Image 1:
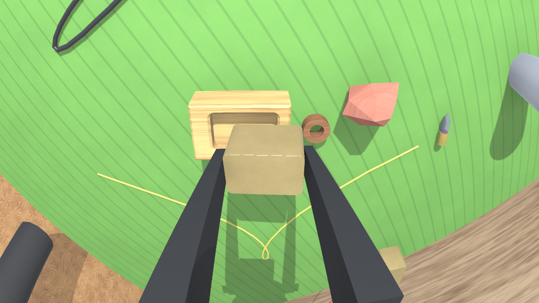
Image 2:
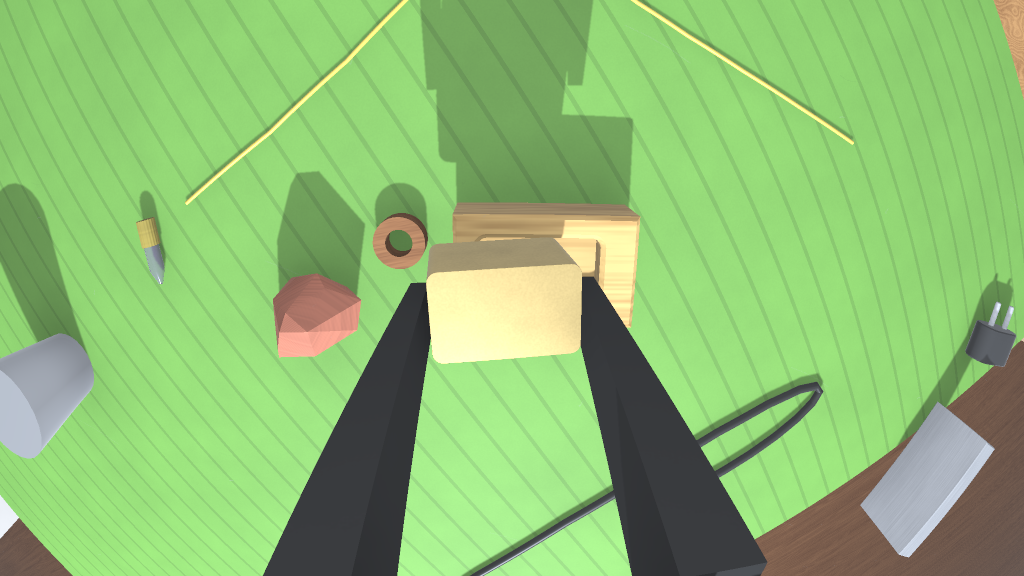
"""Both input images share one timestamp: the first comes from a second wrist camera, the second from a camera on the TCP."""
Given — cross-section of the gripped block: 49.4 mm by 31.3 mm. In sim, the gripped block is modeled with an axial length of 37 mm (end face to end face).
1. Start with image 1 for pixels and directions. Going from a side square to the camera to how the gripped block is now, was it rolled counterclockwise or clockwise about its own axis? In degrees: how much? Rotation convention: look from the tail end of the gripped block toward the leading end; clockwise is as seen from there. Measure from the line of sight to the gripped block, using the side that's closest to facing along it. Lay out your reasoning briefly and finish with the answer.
Across its leading end, its midline runs from (234, 143) to (301, 144)
Square to the camera, that would run from (234, 139) to (301, 147)
So it's rolled about 7° counterclockwise
Final answer: 7° counterclockwise
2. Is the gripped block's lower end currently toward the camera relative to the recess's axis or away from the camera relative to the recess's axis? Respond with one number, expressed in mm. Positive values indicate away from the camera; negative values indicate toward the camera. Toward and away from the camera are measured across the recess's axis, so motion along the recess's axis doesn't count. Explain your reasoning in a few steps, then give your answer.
Image 1: leading end at (267, 143), recess at (243, 133)
Image 2: leading end at (495, 279), recess at (539, 277)
Let g be the gap along the axis, d the offset away from image 1's camera, and s the offset to the right in image 1
s ≈ 17.8 mm
In image 1 it looks 5.8 mm out along the axis: 0.51 g + 0.86 d - 0.07 s = 5.8
In image 2 it looks -3.2 mm out along the axis: 0.31 g - 0.91 d - 0.26 s = -3.2
Solving: g = 10.5 mm, d = 2.0 mm
Final answer: 2.0
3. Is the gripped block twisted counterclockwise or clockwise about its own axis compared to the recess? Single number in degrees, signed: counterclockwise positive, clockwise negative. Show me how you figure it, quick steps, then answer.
Across its leading end, its midline runs from (234, 143) to (301, 144)
Matched to the recess, that would run from (234, 141) to (301, 145)
So it's rolled about 2° counterclockwise
Final answer: 2
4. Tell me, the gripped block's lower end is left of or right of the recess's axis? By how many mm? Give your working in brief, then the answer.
Leading end at (267, 143), recess at (243, 133)
Gap along the axis ≈ 10.6 mm
Pushed straight in, it lands at (267, 136)
Its miss has a component of 23.6 px right
Scale that way ≈ 1.32 px/mm
Offset = 23.6 / 1.32 = 17.9 mm
Final answer: 17.9 mm right
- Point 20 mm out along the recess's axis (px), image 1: (242, 148)
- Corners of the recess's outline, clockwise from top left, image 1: (209, 114), (277, 114), (276, 151), (212, 151)
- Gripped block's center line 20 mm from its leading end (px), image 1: (265, 159)
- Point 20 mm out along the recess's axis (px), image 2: (543, 293)
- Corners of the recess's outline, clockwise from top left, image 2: (477, 238), (602, 239), (597, 313), (477, 314)
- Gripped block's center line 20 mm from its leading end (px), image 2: (500, 296)
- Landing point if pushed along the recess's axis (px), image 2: (495, 271)
